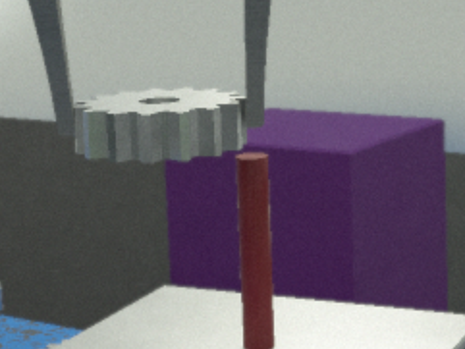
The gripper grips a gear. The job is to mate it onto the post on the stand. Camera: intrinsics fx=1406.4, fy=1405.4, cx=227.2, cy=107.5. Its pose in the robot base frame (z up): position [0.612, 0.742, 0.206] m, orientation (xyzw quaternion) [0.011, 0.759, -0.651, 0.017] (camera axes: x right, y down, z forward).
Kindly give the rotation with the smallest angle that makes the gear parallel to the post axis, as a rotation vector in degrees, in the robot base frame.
[0, 0, 0]
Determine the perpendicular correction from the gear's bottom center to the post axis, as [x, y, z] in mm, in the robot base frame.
[-22.4, -14.9, 0.0]
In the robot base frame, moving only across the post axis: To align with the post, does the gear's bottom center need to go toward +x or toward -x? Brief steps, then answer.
Move to the right ≈ 22.8 mm, along [-1.00, -0.03, 0.00]
Move further from the camera ≈ 14.3 mm, along [0.03, -1.00, 0.00]
x: 22.8 × -1.0 + 14.3 × 0.03 = -22.4 mm
Answer: -x
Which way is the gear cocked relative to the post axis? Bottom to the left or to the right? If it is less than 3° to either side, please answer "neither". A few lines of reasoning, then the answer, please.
Bottom at [161, 146]
10 mm back along its center line: [159, 106]
If it were straight, that would be at [159, 106]
The difference has a component of 0.0 px to the left
At about 4.02 px/mm, that's 0.0 / 4.02 = 0.0 mm
Its upper end leans asin(0.0 / 10) = 0° that way
Answer: neither
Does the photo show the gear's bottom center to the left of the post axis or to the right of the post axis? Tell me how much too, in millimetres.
22.8 mm left
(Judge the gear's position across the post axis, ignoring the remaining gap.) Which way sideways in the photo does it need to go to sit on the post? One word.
right
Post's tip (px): [251, 156]
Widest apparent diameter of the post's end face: 32 px
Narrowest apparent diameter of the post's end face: 6 px
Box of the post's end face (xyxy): [235, 153, 267, 159]
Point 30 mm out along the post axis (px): [247, 41]
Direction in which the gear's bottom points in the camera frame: [0.04, 0.99, 0.15]
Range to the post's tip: 36.7 cm
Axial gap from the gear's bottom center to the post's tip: 6.2 mm
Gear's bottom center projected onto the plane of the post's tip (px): [162, 170]
